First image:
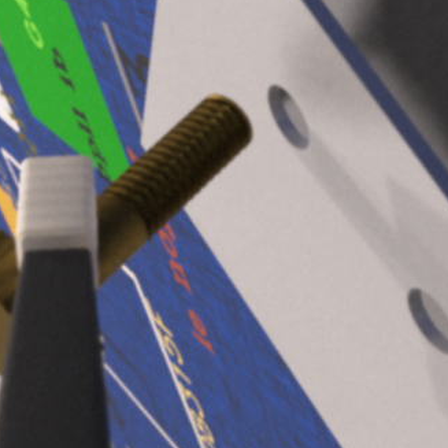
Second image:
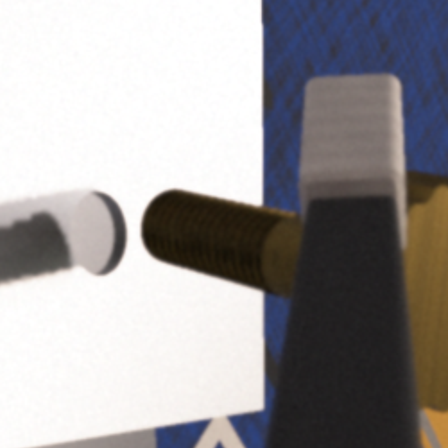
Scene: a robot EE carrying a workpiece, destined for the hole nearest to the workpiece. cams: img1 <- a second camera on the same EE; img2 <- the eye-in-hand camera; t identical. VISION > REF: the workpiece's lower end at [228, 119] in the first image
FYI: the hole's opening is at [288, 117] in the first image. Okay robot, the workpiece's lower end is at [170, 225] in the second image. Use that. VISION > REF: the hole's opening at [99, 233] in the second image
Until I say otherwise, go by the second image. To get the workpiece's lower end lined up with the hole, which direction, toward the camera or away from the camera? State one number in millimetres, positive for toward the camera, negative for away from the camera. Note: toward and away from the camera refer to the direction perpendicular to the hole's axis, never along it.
4

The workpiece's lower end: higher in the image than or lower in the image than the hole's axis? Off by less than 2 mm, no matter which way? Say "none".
none

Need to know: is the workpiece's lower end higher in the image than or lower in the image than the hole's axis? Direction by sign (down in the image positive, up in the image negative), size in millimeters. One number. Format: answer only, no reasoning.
-1

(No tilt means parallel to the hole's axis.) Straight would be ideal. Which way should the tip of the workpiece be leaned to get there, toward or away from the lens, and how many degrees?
Toward the lens, 17°

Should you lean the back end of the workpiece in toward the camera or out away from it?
away
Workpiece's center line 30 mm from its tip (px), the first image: [59, 277]
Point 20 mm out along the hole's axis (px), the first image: [146, 196]
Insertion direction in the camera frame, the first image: [0.86, -0.49, 0.17]
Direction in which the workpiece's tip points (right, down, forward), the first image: [0.66, -0.64, 0.39]
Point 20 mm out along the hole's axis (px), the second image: [265, 230]
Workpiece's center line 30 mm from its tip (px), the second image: [372, 276]
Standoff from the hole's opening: 6 mm
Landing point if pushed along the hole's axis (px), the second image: [123, 226]
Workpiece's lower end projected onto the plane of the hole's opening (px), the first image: [270, 97]
